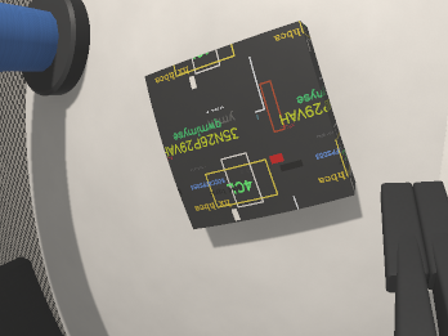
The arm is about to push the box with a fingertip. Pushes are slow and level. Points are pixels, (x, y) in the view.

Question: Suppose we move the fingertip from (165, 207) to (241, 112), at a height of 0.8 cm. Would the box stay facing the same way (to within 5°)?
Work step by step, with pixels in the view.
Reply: In the view, it goes mostly up.
The center of mass is at (245, 131).
The push's line passes left of the center of mass.
Pushing up, left of the center of mass, turns it clockwise.
Answer: No
